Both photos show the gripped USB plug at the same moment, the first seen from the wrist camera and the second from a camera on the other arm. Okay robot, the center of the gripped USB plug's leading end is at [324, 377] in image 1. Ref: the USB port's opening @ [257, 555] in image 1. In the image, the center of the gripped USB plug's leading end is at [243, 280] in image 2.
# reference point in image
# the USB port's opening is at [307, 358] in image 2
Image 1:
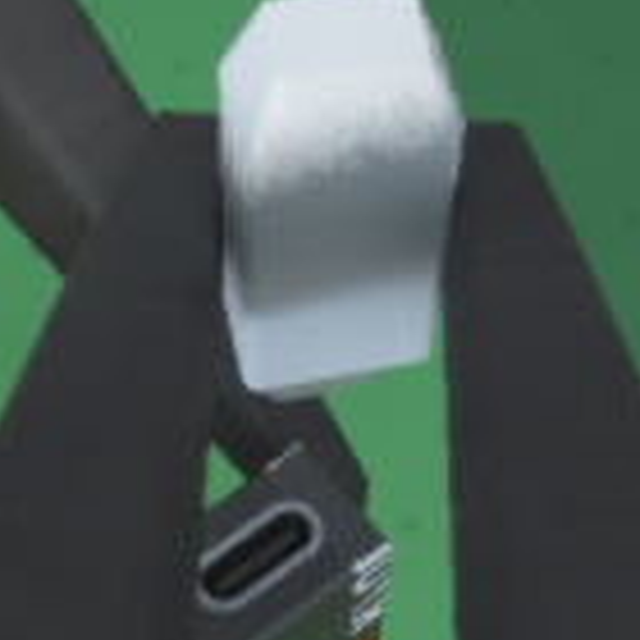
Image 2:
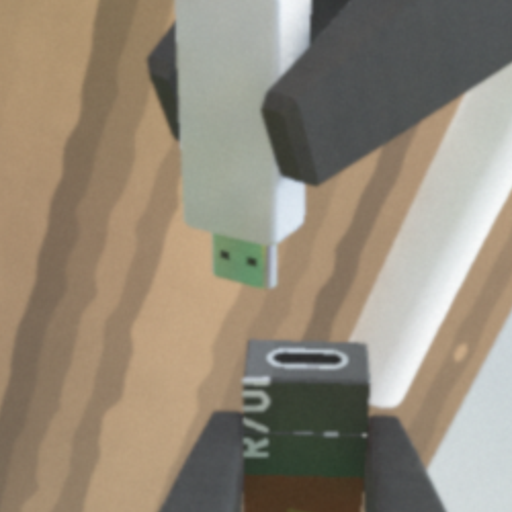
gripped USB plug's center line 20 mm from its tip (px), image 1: [333, 218]
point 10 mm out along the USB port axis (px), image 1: [257, 493]
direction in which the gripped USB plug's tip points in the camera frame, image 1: [-0.04, 0.56, 0.83]
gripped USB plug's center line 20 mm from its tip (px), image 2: [243, 113]
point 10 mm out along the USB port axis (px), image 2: [310, 288]
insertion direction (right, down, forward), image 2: [-0.03, 0.84, 0.54]
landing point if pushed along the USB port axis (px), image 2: [244, 369]
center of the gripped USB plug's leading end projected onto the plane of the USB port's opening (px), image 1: [319, 460]
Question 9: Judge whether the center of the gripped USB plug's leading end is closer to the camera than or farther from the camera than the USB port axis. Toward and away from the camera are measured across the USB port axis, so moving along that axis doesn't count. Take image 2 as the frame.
closer
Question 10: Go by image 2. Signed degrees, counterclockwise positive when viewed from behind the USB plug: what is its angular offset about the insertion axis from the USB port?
-26
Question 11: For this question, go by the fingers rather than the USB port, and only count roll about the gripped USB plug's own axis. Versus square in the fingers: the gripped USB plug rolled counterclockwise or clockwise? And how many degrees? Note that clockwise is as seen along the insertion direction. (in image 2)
14 degrees counterclockwise
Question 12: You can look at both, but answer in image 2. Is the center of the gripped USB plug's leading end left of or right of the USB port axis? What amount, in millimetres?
8.0 mm left
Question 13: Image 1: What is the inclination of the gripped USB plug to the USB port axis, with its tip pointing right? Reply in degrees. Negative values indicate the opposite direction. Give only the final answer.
0
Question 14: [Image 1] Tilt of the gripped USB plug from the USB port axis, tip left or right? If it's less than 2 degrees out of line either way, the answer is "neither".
neither
